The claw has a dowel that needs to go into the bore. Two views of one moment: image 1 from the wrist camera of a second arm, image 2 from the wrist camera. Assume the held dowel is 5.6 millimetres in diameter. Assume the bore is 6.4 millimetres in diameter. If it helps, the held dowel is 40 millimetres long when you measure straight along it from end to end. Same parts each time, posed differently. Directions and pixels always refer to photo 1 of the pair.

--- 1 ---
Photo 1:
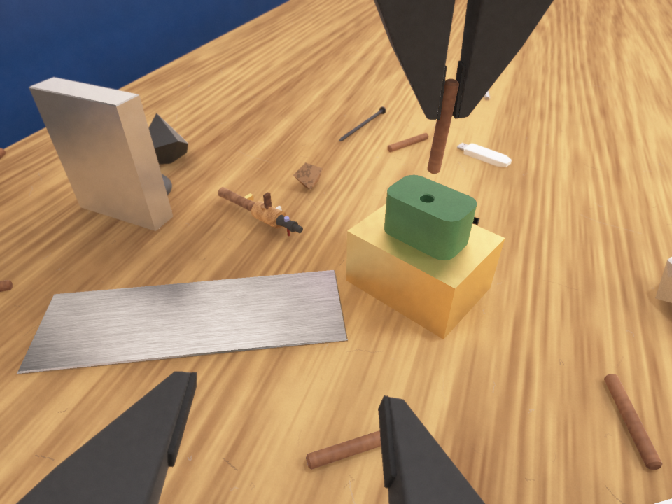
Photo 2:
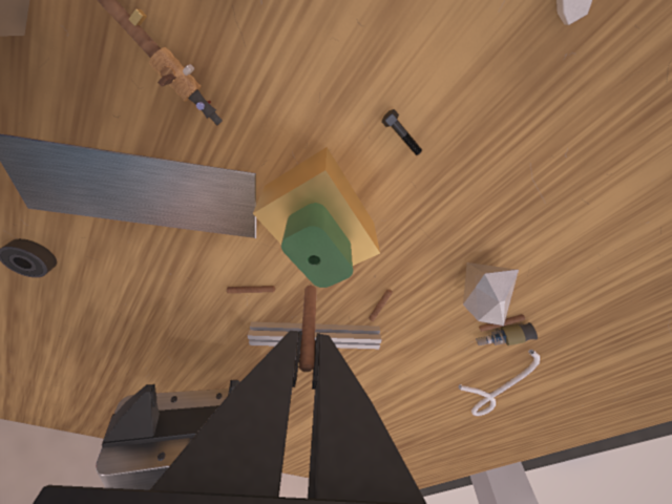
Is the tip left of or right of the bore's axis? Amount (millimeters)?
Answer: Right, 1.0 mm

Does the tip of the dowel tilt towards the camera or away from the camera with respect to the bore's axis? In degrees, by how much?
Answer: Away, 2°
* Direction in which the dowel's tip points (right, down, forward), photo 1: [-0.03, 0.73, 0.68]

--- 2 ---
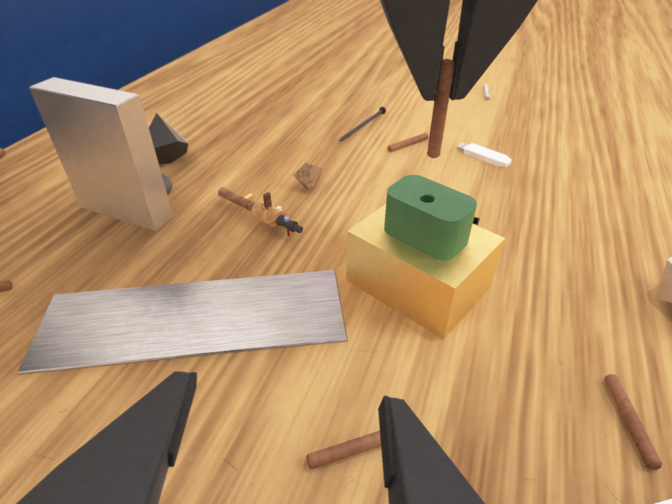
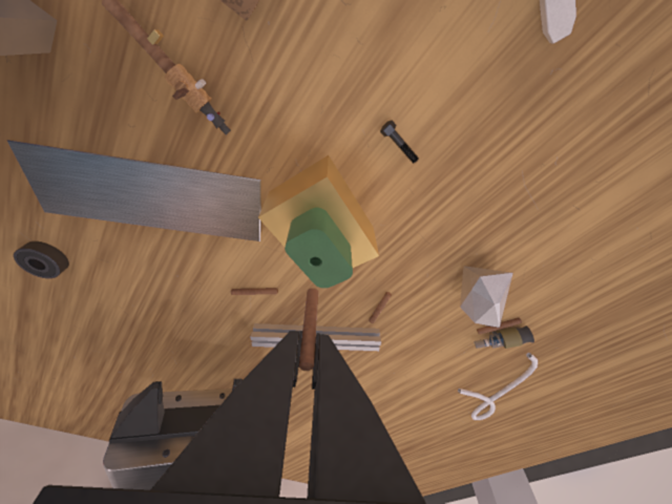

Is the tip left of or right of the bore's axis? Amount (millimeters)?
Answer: 0.0 mm

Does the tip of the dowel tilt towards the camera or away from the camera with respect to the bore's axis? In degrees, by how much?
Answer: 0°
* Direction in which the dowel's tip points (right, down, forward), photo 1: [0.00, 0.76, 0.65]

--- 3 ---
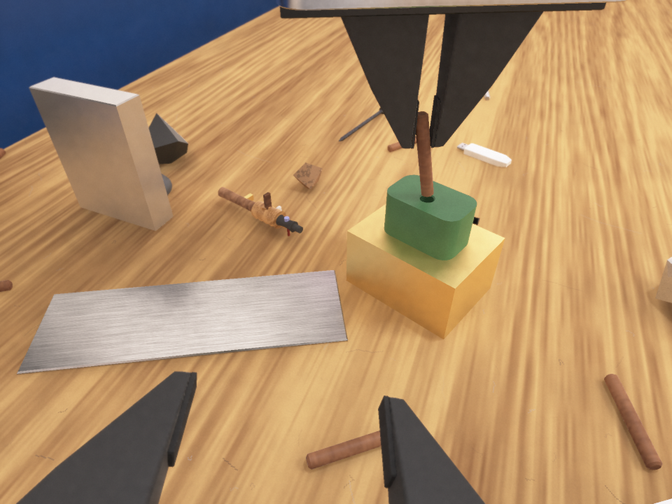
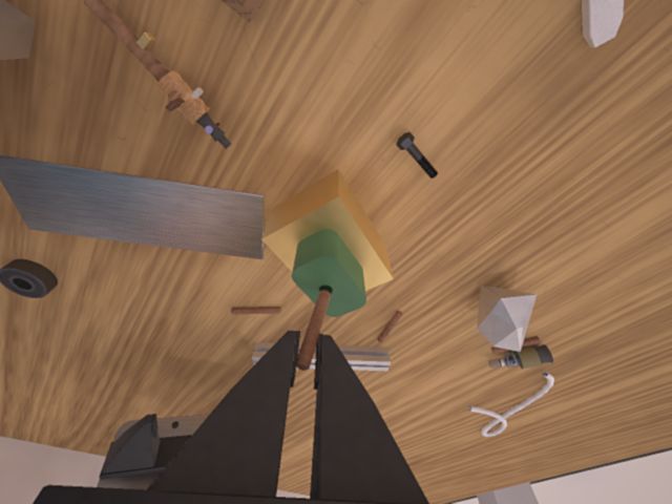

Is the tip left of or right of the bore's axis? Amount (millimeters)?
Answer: 0.0 mm

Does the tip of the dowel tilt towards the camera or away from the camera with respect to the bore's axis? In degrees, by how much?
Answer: Away, 3°
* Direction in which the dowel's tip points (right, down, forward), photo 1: [0.19, 0.74, 0.64]

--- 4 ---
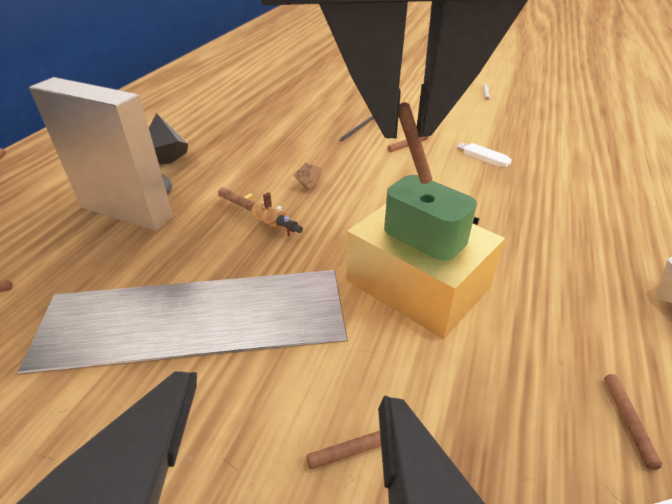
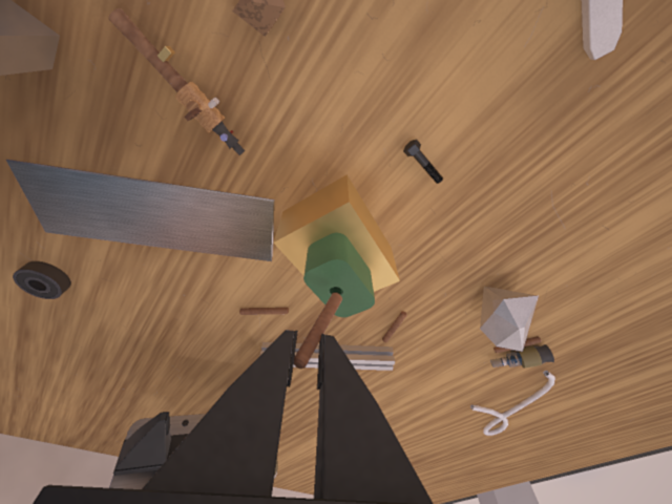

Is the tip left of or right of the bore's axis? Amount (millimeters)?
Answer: Left, 1.2 mm

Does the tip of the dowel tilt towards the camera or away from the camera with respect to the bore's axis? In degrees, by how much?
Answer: Away, 8°
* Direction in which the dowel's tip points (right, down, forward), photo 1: [0.37, 0.67, 0.64]

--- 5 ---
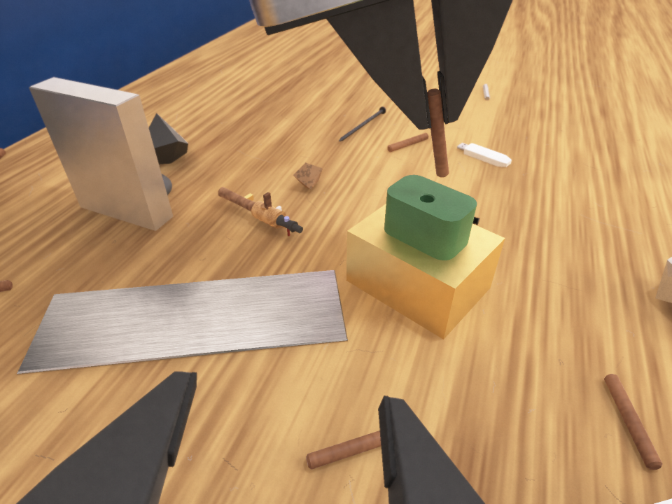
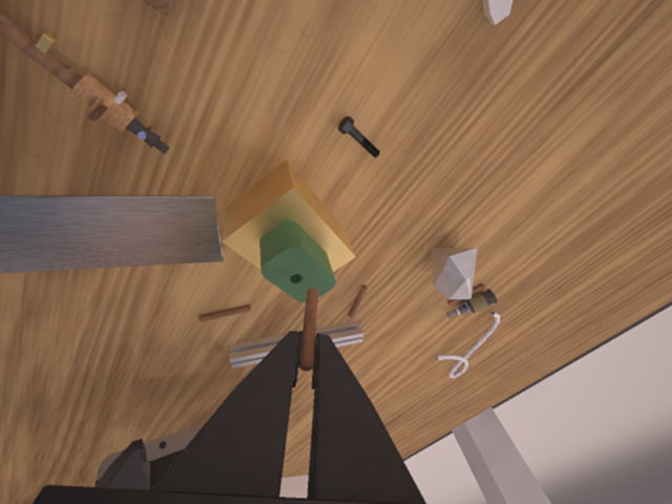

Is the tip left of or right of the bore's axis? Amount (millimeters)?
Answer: Right, 5.3 mm

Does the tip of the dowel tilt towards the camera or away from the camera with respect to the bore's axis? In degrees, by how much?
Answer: Away, 4°
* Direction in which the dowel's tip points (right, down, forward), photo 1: [0.24, 0.74, 0.63]

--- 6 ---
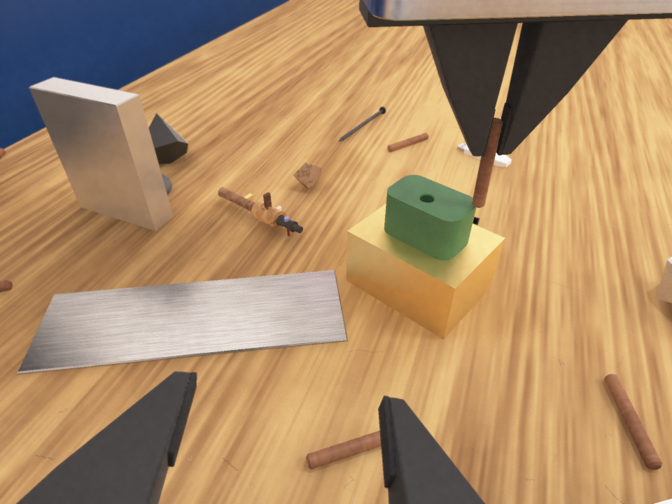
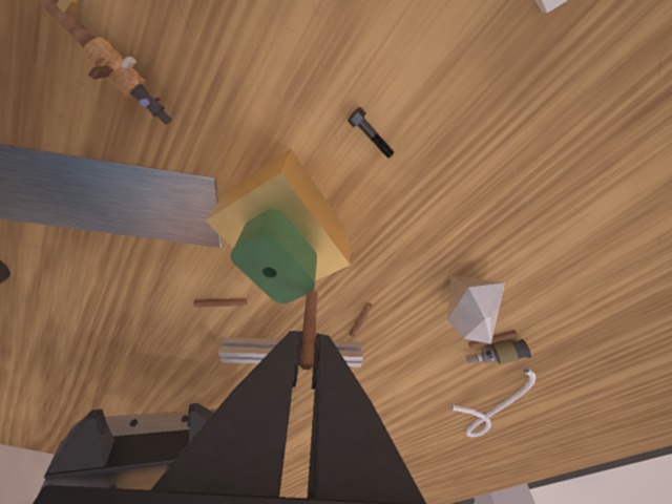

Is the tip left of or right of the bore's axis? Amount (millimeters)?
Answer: Right, 22.7 mm

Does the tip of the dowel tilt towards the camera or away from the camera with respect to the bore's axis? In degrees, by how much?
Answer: Towards, 3°
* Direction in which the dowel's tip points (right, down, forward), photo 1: [0.00, 0.80, 0.60]
